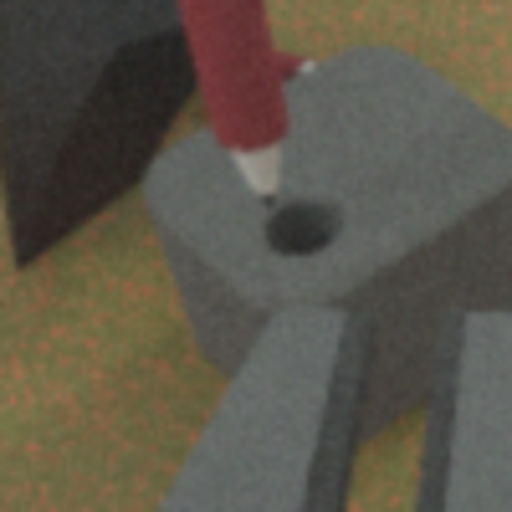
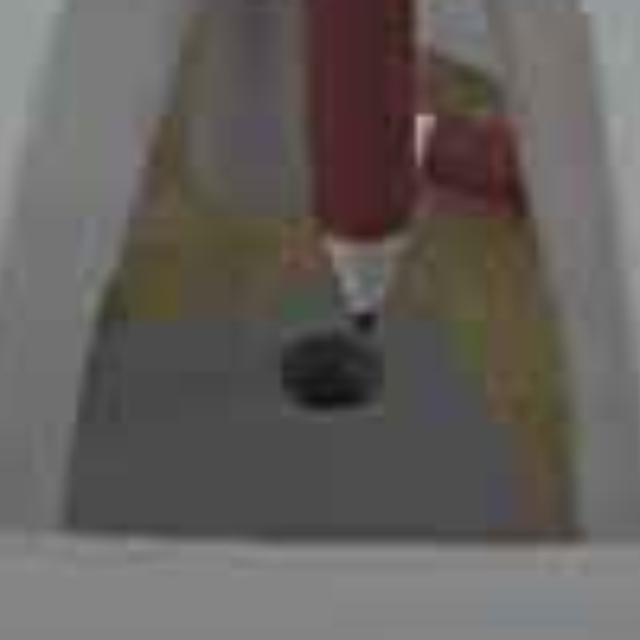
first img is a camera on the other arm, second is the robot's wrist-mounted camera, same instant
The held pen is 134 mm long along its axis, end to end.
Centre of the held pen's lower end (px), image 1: (270,207)
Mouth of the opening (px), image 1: (300,225)
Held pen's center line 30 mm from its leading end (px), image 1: (236,60)
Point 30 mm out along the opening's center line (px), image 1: (265,80)
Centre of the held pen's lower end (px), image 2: (365,333)
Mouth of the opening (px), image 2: (331,366)
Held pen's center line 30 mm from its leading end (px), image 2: (361,111)
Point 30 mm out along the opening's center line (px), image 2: (328,159)
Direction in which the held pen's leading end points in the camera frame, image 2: [0.01, 0.89, 0.47]
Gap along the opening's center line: 5 mm
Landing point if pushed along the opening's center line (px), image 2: (365,368)
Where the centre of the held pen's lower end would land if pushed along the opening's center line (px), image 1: (277,231)

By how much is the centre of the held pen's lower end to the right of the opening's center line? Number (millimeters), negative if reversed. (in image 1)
-4

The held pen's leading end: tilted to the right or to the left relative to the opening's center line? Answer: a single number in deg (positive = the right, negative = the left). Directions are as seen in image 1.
-1

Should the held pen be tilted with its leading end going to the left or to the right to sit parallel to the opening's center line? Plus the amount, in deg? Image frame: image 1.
Right, 1°
